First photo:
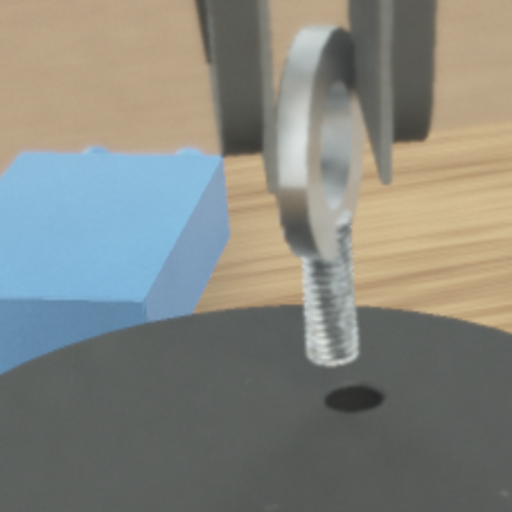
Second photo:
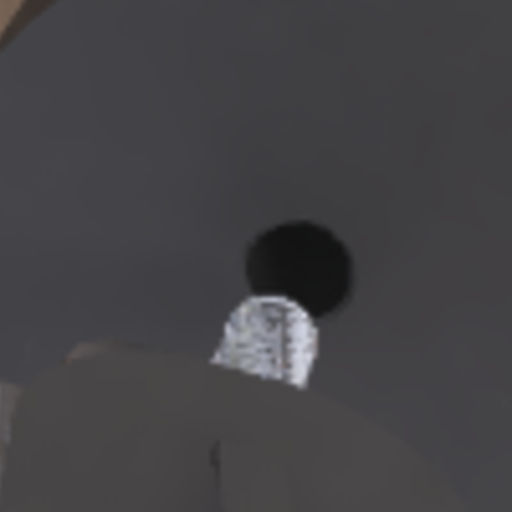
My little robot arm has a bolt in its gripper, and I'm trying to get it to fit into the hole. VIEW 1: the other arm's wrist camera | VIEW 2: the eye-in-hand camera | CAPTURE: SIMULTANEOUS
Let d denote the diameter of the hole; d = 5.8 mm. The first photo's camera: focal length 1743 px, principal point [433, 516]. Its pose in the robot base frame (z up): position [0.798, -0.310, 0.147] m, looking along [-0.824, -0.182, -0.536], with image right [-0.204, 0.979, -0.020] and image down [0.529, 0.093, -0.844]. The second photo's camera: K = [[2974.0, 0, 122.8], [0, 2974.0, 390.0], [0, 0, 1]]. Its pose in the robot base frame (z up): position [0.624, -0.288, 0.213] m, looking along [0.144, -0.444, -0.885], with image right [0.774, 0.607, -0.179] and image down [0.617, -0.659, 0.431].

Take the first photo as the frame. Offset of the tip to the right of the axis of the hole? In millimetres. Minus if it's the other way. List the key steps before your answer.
Tip at [332, 355], hole at [353, 396]
Gap along the axis ≈ 4.6 mm
Pushed straight in, it lands at [335, 396]
Its miss has a component of 18.4 px left
Scale that way ≈ 10.12 px/mm
Offset = 18.4 / 10.12 = 1.8 mm
=> -1.8
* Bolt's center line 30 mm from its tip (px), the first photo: [315, 51]
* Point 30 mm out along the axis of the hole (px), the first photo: [338, 101]
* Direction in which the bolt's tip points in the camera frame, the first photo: [0.02, 0.84, 0.54]
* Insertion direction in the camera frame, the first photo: [0.02, 0.84, 0.54]
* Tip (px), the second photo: [271, 336]
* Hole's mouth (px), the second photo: [297, 274]
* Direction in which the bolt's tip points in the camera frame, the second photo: [0.18, -0.43, 0.88]
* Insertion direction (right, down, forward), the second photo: [0.18, -0.43, 0.88]
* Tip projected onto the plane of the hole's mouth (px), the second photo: [283, 301]
